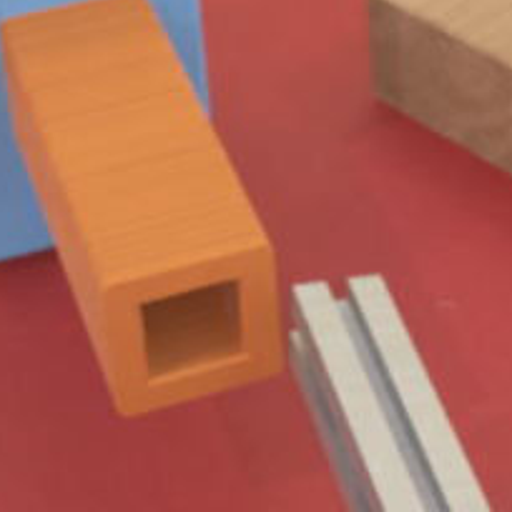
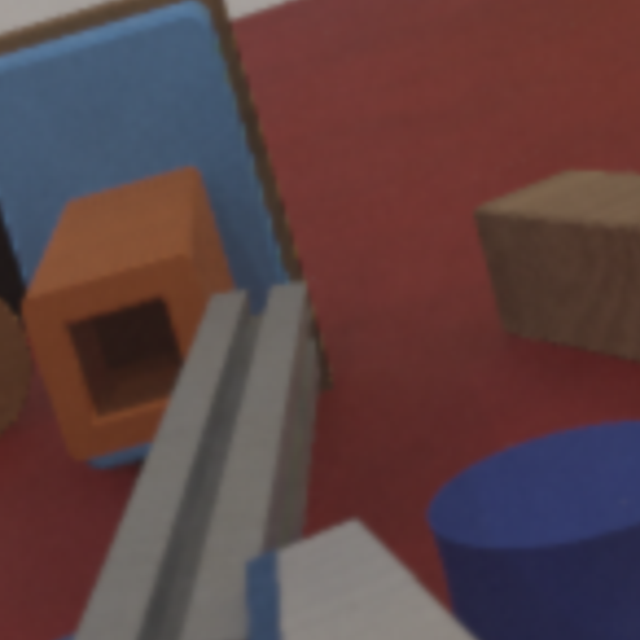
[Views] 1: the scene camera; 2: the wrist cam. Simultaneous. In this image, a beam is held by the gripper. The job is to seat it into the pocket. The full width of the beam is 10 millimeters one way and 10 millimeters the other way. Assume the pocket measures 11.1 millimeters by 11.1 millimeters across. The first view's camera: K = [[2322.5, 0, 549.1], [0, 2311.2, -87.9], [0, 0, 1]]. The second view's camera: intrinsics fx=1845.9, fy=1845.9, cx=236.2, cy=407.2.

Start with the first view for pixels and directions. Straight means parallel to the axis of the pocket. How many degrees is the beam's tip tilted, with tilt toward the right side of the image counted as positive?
3°

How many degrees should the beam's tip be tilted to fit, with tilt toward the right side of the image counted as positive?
-3°

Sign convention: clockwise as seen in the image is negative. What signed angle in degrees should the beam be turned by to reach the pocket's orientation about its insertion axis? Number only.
7

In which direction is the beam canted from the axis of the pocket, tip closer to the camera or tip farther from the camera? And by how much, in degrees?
farther, 4°

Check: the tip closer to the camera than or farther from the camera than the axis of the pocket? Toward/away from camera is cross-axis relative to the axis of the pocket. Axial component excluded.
farther

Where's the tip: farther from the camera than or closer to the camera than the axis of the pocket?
farther
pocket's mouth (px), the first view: (195, 331)
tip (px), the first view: (334, 316)
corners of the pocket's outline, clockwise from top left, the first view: (141, 307), (239, 280), (246, 355), (151, 382)
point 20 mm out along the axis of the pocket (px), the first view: (246, 450)
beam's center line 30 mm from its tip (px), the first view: (408, 490)
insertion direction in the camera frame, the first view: [-0.39, -0.48, 0.79]
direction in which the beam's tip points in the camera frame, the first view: [-0.33, -0.45, 0.83]
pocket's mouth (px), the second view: (129, 359)
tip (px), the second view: (266, 333)
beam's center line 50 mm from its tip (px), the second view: (233, 471)
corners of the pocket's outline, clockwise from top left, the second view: (65, 326), (163, 298), (193, 392), (96, 419)
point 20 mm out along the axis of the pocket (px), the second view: (119, 414)
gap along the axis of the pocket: 3.0 mm
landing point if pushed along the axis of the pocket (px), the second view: (265, 326)
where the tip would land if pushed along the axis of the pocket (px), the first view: (325, 300)
